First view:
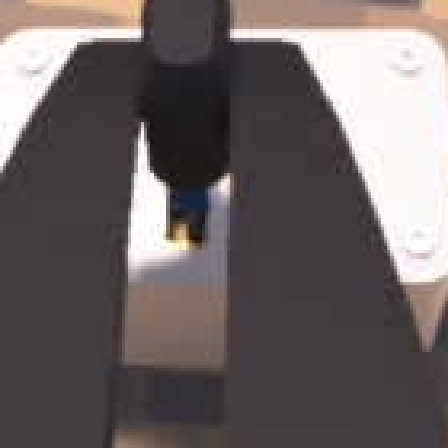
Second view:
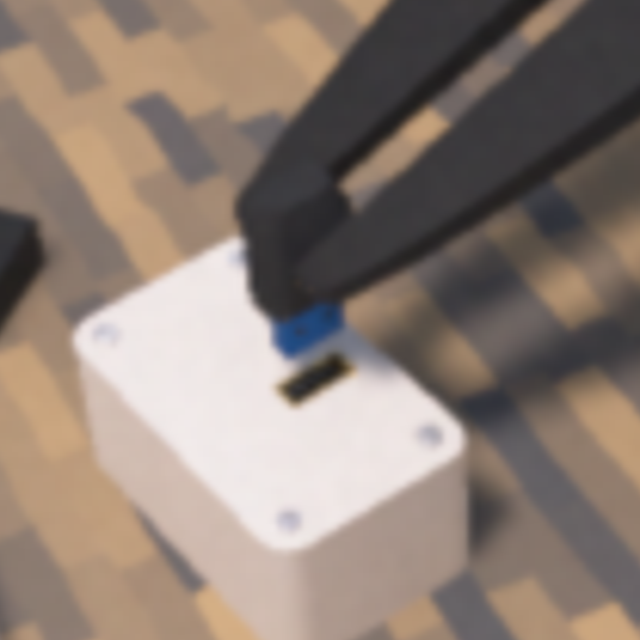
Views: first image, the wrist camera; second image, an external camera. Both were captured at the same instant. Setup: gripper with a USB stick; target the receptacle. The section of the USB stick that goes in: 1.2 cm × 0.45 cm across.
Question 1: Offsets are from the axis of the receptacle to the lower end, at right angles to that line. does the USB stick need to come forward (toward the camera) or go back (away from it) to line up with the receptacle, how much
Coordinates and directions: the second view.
forward, 1.6 mm
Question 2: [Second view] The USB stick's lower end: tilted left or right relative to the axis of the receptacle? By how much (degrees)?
0°
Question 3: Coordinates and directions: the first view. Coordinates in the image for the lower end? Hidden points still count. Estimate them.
[194, 171]
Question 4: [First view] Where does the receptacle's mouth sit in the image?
[184, 199]
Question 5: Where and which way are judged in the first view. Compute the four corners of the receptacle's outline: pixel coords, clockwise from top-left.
[166, 157], [205, 157], [203, 242], [163, 242]
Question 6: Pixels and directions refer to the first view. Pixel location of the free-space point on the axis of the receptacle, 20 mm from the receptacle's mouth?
[178, 123]
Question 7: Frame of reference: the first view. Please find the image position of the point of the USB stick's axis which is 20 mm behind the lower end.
[188, 89]
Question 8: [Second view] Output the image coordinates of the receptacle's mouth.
[315, 379]
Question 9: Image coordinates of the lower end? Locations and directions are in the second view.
[308, 338]
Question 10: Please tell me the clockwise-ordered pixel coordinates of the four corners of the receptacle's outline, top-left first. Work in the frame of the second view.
[275, 388], [336, 352], [355, 370], [293, 406]
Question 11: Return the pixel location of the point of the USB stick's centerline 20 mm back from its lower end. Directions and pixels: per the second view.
[300, 253]
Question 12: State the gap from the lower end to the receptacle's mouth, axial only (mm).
8.5 mm
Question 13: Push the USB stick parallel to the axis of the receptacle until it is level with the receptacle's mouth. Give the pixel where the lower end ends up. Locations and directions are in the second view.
[311, 372]
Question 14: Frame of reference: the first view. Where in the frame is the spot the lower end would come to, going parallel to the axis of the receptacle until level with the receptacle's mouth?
[196, 202]
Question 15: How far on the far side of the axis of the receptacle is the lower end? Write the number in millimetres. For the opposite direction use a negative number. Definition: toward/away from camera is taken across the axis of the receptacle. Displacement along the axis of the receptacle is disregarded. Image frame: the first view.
-0.6
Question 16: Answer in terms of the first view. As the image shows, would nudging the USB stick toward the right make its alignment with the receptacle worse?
Yes
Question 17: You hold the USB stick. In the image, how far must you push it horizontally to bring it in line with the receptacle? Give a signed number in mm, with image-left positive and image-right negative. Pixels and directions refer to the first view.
+1.5 mm
